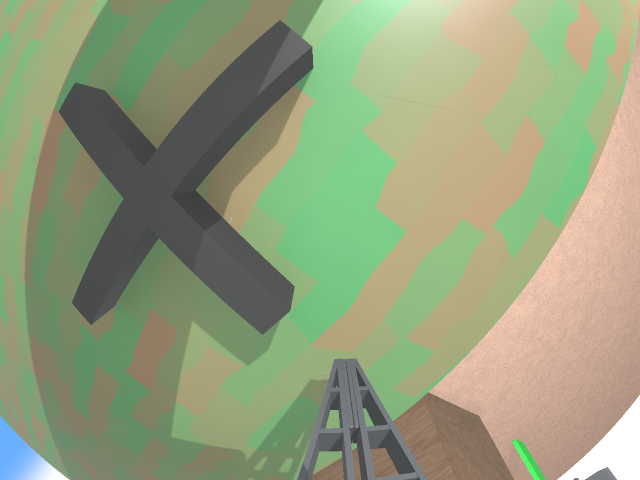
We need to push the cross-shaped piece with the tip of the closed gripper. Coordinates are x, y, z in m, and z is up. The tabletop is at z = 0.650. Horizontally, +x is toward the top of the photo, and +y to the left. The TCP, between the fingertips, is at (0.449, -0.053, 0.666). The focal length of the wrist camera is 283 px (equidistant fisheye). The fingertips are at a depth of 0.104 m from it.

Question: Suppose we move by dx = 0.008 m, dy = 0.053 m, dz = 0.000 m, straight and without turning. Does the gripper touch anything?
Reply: No

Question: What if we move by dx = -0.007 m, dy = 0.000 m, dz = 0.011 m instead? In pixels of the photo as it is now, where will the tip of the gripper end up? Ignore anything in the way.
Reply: (346, 399)
